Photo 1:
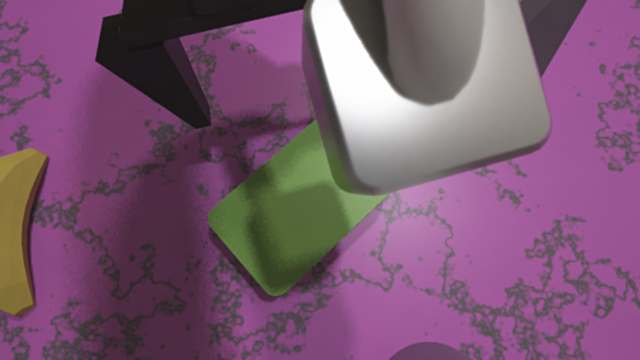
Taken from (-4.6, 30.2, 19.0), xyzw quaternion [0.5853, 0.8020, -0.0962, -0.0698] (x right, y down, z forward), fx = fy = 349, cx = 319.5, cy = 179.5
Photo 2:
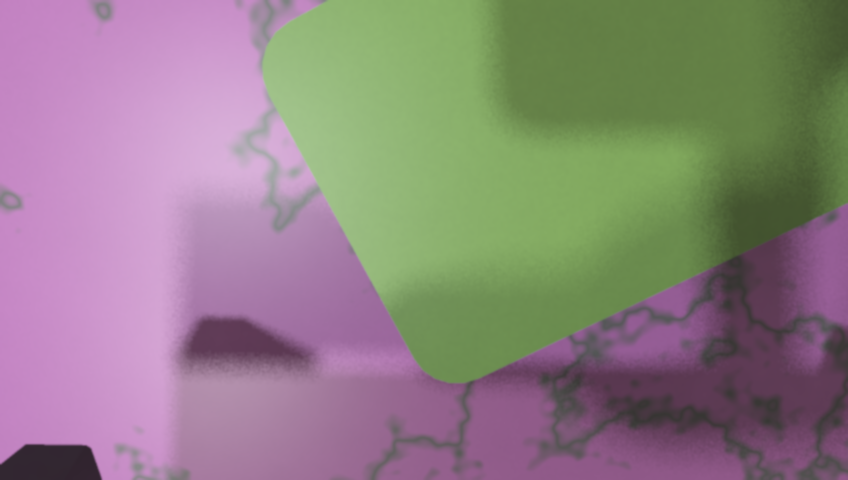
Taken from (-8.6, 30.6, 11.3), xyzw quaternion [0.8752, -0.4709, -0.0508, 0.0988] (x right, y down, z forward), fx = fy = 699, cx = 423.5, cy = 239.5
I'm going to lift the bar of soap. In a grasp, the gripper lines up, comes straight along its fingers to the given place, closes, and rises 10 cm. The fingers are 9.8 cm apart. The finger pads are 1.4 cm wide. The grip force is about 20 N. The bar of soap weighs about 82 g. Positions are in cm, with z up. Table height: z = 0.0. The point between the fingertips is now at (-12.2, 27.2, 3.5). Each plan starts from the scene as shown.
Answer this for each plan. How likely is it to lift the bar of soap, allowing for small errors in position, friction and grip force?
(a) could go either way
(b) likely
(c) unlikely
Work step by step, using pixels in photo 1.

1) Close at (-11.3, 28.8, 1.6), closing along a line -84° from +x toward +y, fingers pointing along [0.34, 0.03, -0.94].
Open fingertips: (245, 114) and (426, 150)
Their height above the table: 1.6 cm
Way in: clear.
The fingers overlap it by 0.9 cm from their tips.
They meet a corner or a slope.
That's too steep for friction to hold.
Answer: c

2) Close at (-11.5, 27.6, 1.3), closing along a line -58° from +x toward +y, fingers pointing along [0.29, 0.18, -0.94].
Open fingertips: (225, 146) and (400, 103)
Their height above the table: 1.3 cm
Way in: clear.
The fingers overlap it by 1.0 cm from their tips.
They meet a corner or a slope.
That's too steep for friction to hold.
Answer: c
